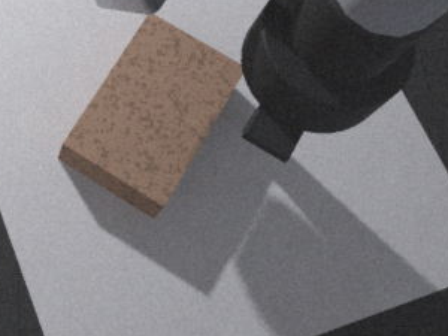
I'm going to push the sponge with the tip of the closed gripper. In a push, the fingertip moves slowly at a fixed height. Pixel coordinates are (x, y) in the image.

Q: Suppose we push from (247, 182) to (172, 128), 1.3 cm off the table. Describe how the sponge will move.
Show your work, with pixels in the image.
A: In the image, it goes mostly left.
The center of mass is at (151, 113).
The push's line passes through the center of mass.
Pushing left, through the center of mass, slides it with almost no turn.
Answer: It slides along with almost no turn.
